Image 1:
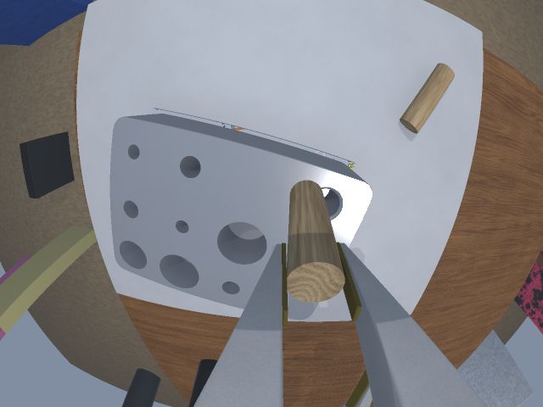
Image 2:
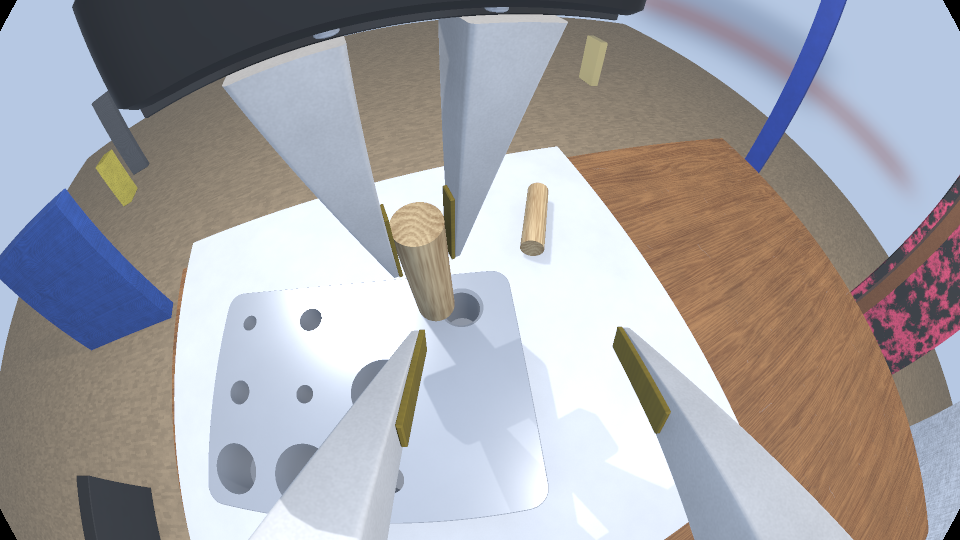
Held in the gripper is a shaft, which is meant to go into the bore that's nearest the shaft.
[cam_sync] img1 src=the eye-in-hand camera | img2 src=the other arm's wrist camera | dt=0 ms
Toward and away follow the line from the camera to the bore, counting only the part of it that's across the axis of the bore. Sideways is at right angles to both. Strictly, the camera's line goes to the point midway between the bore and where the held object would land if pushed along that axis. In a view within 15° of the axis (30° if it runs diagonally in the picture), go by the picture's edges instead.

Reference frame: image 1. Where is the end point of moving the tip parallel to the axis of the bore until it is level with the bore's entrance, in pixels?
[306, 195]
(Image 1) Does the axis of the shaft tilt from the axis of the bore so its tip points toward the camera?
yes
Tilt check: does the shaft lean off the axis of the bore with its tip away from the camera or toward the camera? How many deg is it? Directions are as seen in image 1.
toward, 2.6 degrees
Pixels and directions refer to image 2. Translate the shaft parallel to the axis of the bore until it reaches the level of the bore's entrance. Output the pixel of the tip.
[436, 304]
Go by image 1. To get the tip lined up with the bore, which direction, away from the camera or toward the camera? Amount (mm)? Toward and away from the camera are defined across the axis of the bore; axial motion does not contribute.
away, 12.0 mm
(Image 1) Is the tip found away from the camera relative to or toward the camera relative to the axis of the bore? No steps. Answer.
toward
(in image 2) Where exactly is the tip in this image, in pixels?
[436, 304]
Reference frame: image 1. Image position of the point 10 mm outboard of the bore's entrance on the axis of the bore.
[327, 210]
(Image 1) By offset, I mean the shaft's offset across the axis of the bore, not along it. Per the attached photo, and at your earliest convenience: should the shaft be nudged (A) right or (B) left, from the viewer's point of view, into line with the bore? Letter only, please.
A
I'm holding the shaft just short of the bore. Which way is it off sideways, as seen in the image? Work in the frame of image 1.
Left.
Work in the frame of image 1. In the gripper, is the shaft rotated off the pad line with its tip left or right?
right
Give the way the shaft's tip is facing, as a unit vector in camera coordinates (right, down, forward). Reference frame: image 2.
[-0.01, 0.49, 0.87]
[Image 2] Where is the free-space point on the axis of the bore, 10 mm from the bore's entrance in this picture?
[461, 299]
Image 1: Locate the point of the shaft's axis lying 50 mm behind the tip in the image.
[311, 238]
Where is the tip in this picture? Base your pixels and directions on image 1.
[306, 195]
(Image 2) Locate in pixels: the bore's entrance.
[461, 307]
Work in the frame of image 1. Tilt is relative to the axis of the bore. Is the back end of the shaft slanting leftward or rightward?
It slants leftward.
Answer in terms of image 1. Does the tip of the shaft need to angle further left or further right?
Further left
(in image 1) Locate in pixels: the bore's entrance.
[324, 205]
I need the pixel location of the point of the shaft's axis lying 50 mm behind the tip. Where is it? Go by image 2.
[425, 262]
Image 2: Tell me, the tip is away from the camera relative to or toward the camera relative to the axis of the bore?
away
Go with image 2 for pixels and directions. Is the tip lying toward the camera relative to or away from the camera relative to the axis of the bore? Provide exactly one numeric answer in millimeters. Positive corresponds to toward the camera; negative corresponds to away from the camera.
-3.2
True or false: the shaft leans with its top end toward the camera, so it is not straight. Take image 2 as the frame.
True
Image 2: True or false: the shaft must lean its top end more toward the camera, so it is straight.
False
